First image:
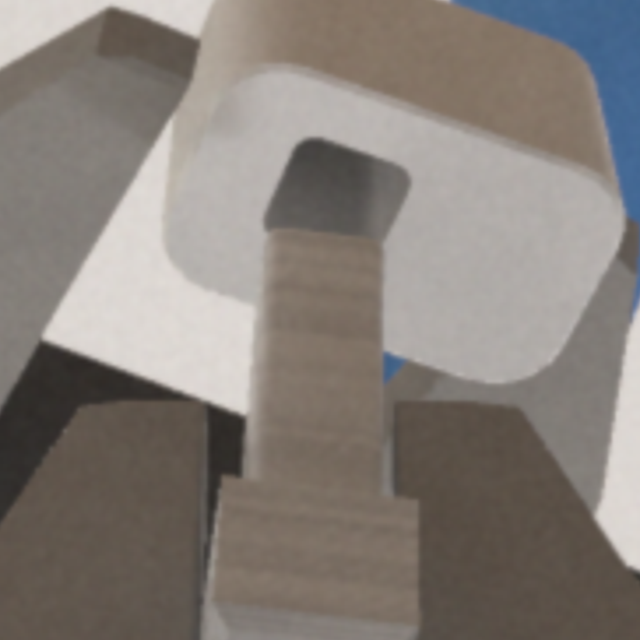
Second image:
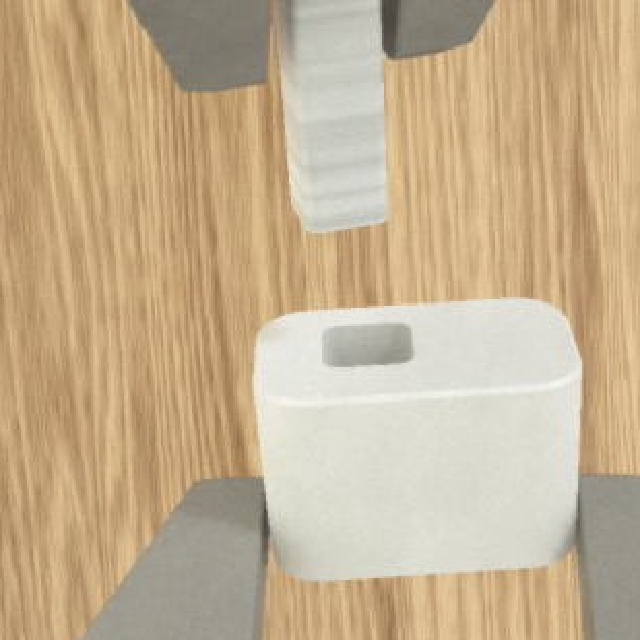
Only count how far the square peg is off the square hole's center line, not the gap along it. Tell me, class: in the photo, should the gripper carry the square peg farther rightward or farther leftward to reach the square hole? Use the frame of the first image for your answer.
It should carry it farther rightward.
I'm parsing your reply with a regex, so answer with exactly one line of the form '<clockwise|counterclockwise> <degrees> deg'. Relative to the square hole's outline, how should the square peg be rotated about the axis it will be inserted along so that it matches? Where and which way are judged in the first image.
clockwise 14 deg
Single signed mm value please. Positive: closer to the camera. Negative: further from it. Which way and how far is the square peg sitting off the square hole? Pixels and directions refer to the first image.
1.8
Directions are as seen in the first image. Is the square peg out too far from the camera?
No
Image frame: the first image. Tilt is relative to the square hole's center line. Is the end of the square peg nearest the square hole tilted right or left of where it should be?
right
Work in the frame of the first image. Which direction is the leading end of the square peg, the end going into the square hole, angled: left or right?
right
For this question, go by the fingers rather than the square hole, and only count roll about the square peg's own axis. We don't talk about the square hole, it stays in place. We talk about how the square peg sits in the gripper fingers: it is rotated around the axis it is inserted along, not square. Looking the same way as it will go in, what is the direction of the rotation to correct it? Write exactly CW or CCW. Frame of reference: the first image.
CCW
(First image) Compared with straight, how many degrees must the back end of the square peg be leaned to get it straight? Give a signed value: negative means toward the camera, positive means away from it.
-6°
